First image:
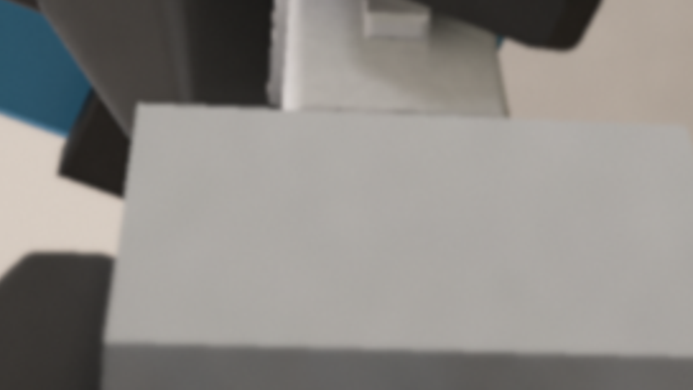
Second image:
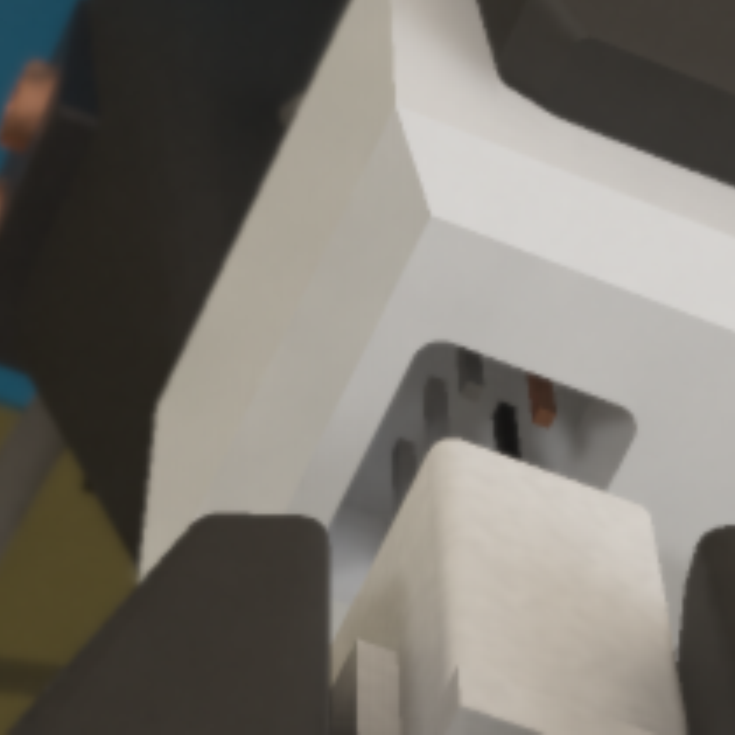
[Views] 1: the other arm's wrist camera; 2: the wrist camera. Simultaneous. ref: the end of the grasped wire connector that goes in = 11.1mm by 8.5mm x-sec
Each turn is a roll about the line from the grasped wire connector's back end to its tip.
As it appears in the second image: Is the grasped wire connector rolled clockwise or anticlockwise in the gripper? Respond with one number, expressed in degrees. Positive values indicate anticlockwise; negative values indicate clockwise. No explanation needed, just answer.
-20

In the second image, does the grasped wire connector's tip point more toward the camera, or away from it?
away

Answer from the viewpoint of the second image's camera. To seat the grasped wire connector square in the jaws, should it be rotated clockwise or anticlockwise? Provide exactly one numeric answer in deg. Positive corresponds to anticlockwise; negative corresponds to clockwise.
20

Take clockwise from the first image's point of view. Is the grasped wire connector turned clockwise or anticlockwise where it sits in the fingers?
anticlockwise
